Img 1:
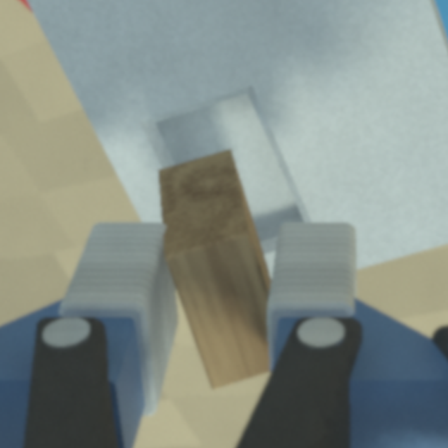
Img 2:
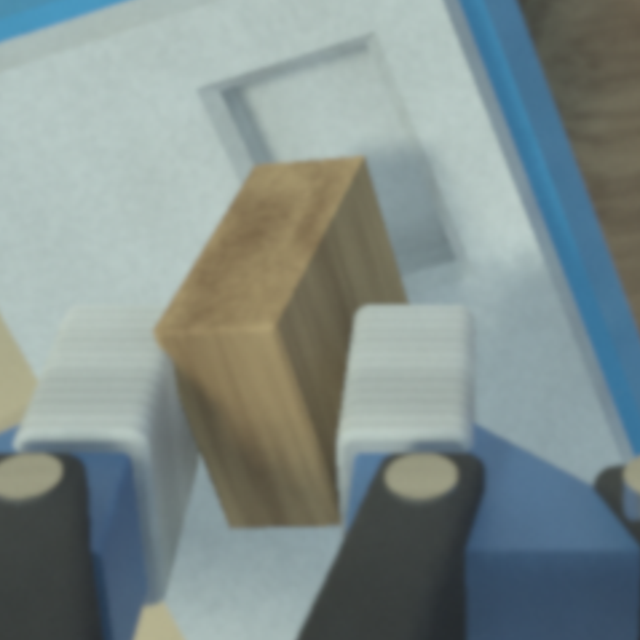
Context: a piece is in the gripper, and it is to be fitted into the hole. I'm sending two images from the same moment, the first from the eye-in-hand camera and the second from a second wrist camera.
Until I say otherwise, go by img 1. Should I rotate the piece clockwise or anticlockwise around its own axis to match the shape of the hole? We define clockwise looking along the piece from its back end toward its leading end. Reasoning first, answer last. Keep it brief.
Across its leading end, its midline runs from (179, 230) to (250, 209)
Matched to the hole, that would run from (180, 234) to (248, 205)
So it's rolled about 7° clockwise
So: anticlockwise
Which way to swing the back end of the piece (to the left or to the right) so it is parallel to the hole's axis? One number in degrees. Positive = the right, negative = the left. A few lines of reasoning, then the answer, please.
Leading end at (214, 220)
20 mm back along its center line: (227, 298)
If it were straight, that would be at (193, 311)
The difference has a component of 30.6 px to the right
At about 8.54 px/mm, that's 30.6 / 8.54 = 3.6 mm
Its back end leans asin(3.6 / 20) = 10° that way, so its leading end points to the left
So: -10
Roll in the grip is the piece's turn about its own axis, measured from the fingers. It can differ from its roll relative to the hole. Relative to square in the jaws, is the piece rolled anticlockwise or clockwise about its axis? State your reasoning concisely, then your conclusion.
Across its leading end, its midline runs from (179, 230) to (250, 209)
Square in the fingers, that would run from (177, 223) to (251, 216)
So it's rolled about 13° anticlockwise
So: anticlockwise
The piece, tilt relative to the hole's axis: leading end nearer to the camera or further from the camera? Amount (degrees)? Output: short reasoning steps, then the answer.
Leading end at (214, 220)
20 mm back along its center line: (227, 298)
If it were straight, that would be at (193, 311)
The difference has a component of 17.0 px nearer to the camera
At about 6.85 px/mm, that's 17.0 / 6.85 = 2.5 mm
Its back end leans asin(2.5 / 20) = 7° that way, so its leading end points further from the camera
So: further, 7°
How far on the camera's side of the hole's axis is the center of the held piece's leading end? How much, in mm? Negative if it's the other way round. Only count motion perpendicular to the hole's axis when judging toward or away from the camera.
0.3
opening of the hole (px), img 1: (231, 181)
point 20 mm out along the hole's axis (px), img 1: (213, 261)
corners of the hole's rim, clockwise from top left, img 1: (153, 127), (246, 98), (306, 233), (217, 259)
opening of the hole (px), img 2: (339, 185)
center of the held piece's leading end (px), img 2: (340, 253)
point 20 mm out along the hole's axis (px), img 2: (318, 305)
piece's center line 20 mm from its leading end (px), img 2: (265, 403)
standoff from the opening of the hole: 11.0 mm
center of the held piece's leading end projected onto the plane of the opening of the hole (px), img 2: (350, 190)
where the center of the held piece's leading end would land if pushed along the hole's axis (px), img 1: (224, 178)
